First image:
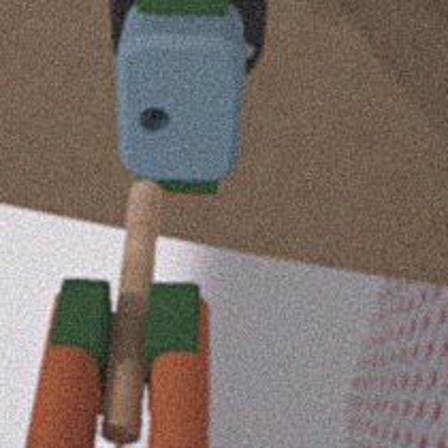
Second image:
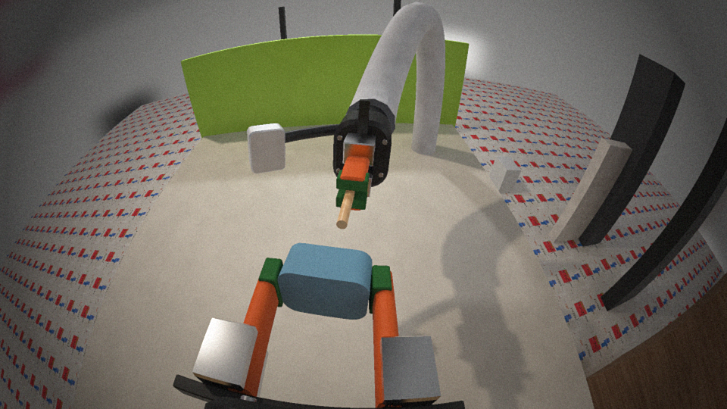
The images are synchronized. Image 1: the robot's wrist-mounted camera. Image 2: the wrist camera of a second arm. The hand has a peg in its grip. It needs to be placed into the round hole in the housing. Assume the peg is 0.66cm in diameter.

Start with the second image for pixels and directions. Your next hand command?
It's lined up and straight, so guide it straight in.
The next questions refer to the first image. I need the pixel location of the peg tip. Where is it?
[146, 191]
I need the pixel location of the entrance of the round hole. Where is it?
[154, 120]
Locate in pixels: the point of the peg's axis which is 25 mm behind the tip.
[136, 275]
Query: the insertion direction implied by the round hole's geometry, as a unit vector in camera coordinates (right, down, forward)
[-0.01, -0.57, 0.82]
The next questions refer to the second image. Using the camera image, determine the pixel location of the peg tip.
[341, 224]
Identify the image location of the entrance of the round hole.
[333, 256]
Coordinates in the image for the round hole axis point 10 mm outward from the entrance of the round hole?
[336, 244]
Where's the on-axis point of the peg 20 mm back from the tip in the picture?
[346, 206]
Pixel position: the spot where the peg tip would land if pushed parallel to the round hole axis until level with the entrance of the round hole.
[333, 256]
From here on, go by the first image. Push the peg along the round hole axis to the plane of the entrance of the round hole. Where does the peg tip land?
[154, 120]
